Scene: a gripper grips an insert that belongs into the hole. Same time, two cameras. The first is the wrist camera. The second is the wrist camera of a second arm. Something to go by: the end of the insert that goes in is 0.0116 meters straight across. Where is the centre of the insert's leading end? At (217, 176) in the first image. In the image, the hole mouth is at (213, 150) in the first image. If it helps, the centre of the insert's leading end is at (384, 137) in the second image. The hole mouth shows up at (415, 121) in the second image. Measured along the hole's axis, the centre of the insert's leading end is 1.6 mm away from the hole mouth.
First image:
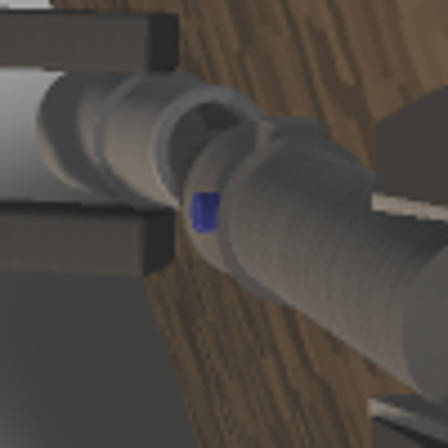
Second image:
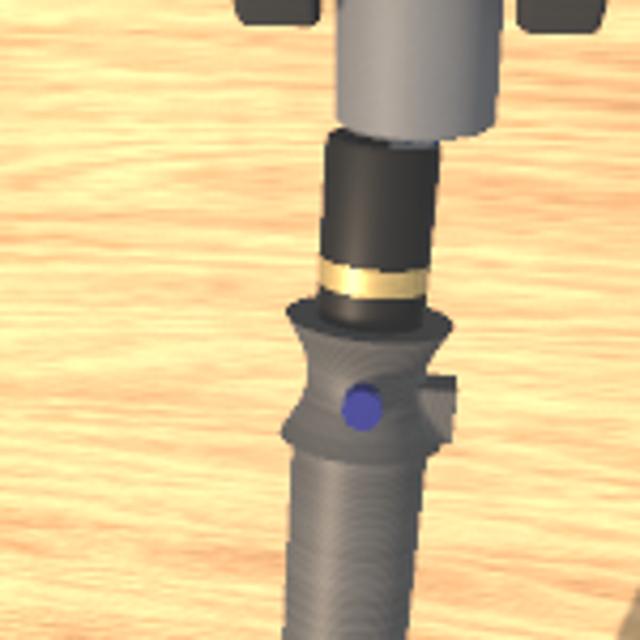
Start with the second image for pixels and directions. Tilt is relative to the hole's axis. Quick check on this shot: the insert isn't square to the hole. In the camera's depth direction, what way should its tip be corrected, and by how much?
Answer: Toward the camera, 5°

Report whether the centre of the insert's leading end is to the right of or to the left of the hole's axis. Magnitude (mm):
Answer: left, 3 mm

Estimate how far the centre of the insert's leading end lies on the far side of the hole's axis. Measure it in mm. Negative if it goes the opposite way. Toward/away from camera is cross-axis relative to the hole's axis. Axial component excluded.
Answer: 0

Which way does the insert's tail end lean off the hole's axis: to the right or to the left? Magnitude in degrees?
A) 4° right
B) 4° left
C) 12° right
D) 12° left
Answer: B

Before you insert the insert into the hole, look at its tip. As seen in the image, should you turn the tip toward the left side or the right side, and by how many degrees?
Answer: The left side, 4 degrees

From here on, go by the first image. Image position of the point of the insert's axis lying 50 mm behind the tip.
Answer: (373, 260)

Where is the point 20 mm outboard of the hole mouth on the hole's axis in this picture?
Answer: (280, 164)

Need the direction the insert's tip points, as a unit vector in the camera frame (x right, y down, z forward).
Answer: [-0.36, -0.10, 0.93]

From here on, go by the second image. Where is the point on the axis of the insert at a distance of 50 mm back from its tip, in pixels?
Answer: (347, 603)

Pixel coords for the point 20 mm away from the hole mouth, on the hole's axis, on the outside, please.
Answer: (408, 326)

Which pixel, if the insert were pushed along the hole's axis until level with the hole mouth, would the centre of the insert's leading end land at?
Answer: (384, 120)

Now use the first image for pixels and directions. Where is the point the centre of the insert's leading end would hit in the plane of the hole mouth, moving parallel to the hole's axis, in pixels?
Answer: (212, 175)
